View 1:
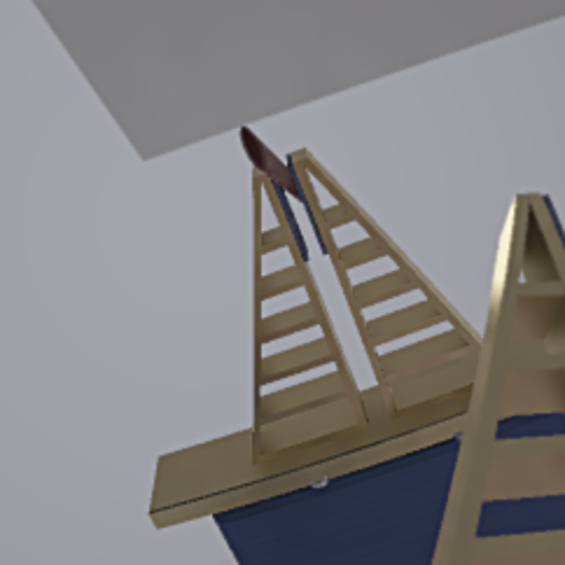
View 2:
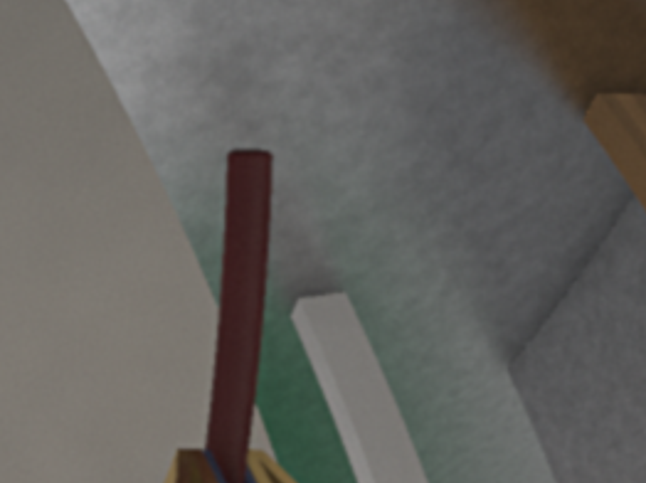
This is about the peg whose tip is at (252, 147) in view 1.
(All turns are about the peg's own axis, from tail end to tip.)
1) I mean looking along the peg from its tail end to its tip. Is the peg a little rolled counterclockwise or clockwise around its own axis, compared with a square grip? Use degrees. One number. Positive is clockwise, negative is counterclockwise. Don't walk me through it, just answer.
7

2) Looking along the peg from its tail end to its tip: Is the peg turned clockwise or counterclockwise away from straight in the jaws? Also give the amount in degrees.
clockwise, 7 degrees

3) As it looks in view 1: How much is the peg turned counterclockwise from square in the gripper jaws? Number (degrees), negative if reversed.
7
